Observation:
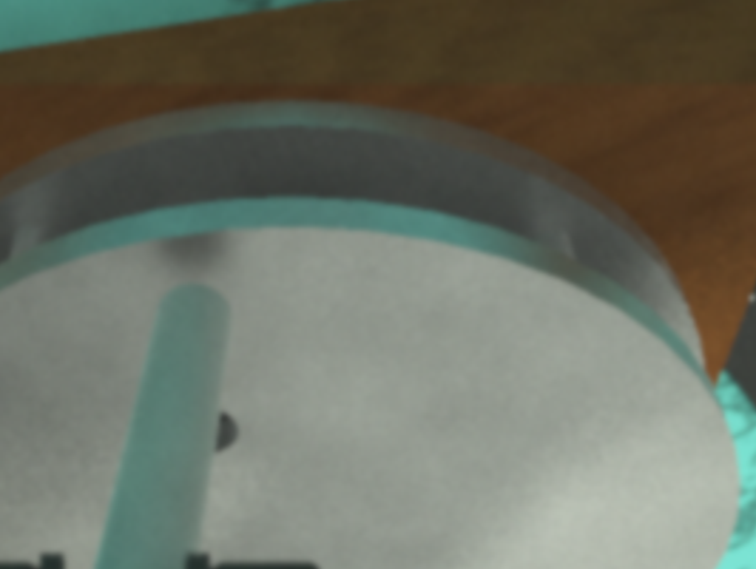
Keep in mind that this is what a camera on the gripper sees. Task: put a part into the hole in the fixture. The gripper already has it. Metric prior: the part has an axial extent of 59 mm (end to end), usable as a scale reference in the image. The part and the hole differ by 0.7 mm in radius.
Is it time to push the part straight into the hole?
Not yet. Tilt the part's back end 4° right and 17° to the far side, pivoting on its tip. Move the part 1 mm right and 28 mm to the far side. Then slide it straight in.
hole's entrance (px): (200, 430)
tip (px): (194, 317)
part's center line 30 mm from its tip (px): (162, 485)
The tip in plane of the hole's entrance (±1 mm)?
no
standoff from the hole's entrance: 6 mm
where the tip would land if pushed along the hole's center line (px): (196, 280)
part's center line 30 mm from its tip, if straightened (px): (185, 552)
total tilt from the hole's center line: 17°
